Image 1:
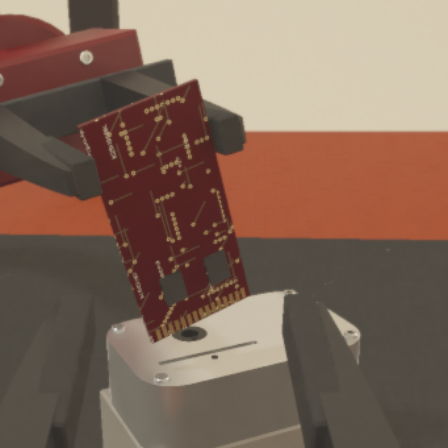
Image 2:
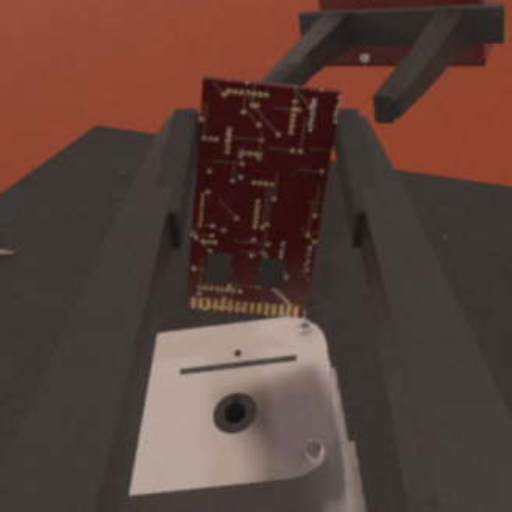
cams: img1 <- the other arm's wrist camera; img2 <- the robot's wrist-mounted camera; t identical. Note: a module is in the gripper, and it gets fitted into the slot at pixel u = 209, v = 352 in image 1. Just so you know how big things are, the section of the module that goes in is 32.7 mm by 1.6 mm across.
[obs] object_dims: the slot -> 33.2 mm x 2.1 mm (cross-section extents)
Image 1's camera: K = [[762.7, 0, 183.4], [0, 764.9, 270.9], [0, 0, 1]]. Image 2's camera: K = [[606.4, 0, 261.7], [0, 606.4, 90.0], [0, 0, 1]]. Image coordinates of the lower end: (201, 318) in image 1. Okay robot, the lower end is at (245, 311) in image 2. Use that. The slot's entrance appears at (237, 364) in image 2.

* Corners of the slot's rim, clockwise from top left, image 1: (157, 362), (255, 340), (258, 343), (160, 365)
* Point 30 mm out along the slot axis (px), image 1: (208, 260)
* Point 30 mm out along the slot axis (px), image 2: (214, 283)
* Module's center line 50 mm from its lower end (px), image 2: (264, 149)
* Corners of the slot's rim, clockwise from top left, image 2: (179, 368), (296, 354), (296, 360), (179, 375)
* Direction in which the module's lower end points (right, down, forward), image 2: [-0.10, 0.93, 0.36]
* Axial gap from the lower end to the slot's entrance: 14.3 mm
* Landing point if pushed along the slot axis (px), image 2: (254, 348)
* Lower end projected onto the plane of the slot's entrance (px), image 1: (201, 362)
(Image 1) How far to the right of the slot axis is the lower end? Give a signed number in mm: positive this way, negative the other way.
-2.3
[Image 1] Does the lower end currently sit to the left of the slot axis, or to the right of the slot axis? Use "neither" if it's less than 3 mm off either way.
neither
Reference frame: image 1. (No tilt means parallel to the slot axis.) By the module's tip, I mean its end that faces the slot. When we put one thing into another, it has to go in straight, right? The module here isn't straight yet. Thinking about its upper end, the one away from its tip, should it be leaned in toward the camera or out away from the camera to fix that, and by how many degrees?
Out away from the camera, 11.2 degrees.
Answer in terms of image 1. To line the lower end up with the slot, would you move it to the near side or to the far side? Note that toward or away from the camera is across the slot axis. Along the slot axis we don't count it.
Far side
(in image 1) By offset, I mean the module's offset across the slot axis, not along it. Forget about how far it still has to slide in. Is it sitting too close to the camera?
Yes
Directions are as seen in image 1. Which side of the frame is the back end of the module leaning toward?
Left
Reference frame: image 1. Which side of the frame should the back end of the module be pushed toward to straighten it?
Right
